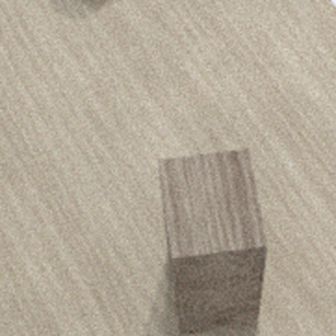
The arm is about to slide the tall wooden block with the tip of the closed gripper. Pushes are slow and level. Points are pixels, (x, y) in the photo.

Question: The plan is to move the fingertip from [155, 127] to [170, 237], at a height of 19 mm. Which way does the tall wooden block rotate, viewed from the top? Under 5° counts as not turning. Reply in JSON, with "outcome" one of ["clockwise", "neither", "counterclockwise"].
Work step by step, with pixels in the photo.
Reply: In the photo, it goes mostly down.
The center of mass is at [211, 248]. Projected to the push's height, it's at [211, 263].
The push's line passes left of the center of mass.
Pushing down, left of the center of mass, turns it counterclockwise.
Answer: {"outcome": "counterclockwise"}
